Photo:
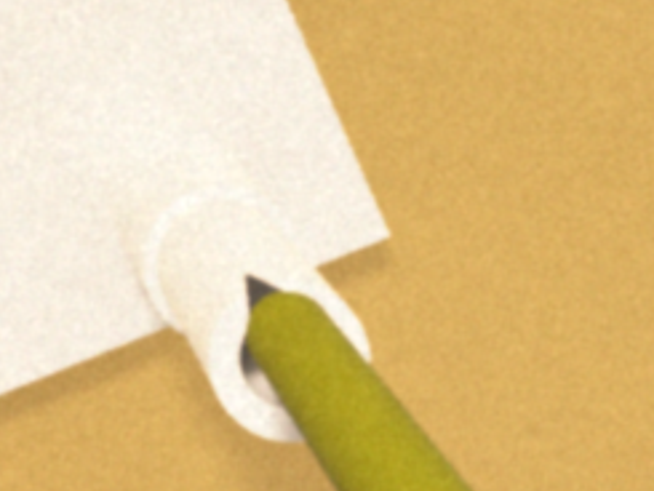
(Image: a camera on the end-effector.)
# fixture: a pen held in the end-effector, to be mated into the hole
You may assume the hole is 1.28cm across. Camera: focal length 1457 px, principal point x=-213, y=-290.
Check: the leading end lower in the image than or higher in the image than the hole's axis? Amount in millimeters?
11 mm higher
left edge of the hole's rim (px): x=239, y=360
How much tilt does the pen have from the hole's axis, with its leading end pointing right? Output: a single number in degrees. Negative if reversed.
0
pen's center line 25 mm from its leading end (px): x=305, y=356
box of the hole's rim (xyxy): [239, 312, 339, 411]
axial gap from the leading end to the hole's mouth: 2 mm
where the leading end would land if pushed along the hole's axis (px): x=244, y=272
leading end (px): x=248, y=276
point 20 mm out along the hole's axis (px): x=338, y=432
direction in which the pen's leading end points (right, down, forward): [0.06, 0.03, 1.00]
